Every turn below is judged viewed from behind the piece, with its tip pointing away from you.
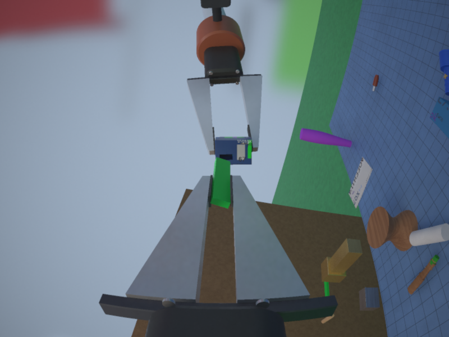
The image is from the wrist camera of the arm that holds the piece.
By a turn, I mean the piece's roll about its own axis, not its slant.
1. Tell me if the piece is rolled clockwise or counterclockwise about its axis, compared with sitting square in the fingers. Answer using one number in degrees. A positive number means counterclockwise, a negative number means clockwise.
-20
